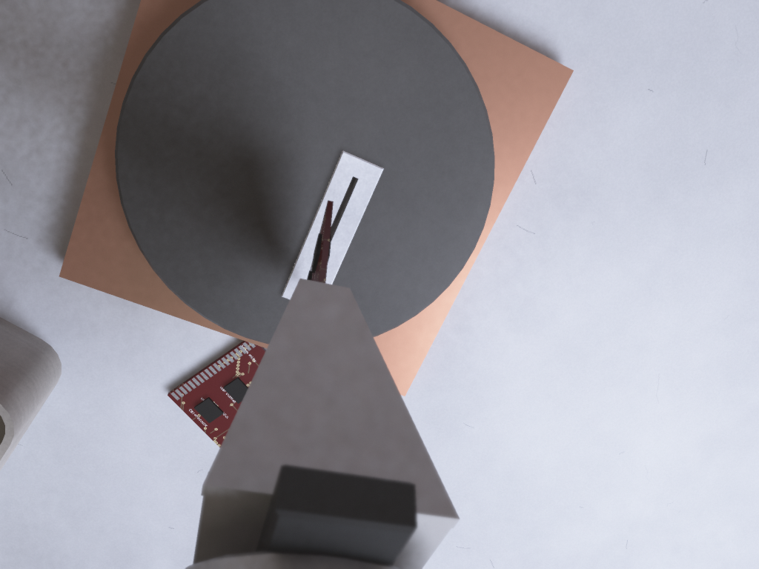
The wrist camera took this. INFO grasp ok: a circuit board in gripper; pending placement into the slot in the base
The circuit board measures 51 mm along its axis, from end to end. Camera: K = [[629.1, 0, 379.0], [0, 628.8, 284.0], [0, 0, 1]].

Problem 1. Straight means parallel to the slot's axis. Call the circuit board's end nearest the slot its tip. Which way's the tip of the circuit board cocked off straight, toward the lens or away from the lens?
Toward

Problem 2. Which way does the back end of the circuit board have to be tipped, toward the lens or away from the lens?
Toward the lens

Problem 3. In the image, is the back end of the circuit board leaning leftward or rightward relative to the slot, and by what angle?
Leftward, 5°

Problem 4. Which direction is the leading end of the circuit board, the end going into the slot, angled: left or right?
right

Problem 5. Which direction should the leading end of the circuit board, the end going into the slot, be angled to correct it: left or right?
left

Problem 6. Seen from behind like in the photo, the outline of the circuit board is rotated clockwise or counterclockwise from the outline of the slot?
counterclockwise

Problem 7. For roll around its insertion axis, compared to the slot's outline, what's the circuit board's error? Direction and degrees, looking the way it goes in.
Counterclockwise 10°

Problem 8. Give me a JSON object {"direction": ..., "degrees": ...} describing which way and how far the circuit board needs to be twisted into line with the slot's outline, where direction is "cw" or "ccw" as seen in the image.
{"direction": "cw", "degrees": 10}

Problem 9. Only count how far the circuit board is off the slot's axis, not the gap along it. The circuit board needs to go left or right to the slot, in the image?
Right

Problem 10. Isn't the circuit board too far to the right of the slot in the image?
No

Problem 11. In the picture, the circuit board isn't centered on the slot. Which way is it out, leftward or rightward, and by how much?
Leftward, 4.5 mm

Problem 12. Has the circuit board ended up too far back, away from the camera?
Yes

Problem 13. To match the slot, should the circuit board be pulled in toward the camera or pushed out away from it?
Pulled in

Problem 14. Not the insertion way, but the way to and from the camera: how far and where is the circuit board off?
1.6 mm too far from the camera
